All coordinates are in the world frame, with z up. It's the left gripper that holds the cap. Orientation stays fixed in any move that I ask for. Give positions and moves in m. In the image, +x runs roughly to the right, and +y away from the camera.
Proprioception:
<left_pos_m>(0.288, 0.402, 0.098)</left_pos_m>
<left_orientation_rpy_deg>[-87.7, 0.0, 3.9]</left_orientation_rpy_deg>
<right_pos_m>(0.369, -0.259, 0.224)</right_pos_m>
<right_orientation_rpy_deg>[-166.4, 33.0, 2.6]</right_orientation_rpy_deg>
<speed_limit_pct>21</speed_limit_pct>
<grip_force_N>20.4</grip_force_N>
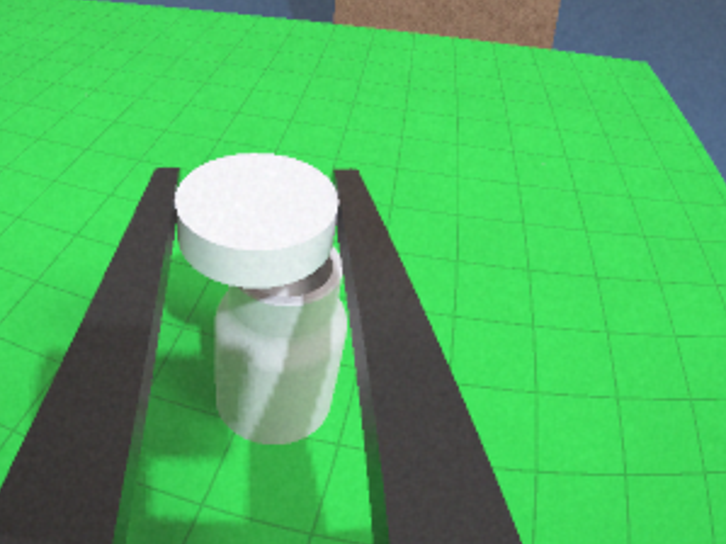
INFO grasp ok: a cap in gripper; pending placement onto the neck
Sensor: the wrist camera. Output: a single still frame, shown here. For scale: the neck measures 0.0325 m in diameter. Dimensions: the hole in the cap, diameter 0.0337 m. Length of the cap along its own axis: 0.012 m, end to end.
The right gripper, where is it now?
(0.369, -0.259, 0.224)
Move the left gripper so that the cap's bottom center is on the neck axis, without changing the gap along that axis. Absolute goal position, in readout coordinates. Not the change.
(0.296, 0.414, 0.098)
